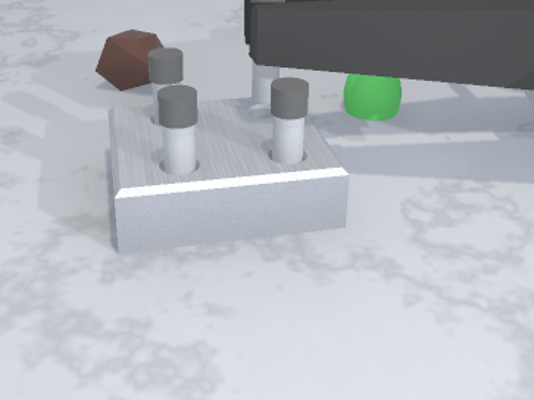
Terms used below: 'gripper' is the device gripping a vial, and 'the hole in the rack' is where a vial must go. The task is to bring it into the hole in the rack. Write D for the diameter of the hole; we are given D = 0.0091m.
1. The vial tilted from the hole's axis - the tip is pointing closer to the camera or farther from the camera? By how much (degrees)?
0°
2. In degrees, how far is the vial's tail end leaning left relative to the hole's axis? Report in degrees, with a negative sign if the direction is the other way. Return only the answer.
-1
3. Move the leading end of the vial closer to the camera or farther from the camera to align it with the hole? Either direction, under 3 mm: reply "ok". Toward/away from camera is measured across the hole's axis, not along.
ok
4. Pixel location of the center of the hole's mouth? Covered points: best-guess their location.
(263, 111)
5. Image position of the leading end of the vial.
(265, 99)
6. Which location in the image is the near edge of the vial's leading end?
(265, 104)
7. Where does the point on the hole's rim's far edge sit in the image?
(263, 105)
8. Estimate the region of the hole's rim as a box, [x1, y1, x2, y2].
[249, 105, 277, 117]
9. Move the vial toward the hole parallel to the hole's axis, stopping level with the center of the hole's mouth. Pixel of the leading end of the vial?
(264, 112)
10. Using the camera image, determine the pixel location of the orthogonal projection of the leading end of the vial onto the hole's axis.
(263, 97)
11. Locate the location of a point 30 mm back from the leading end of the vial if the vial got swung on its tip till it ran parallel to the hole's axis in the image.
(267, 6)
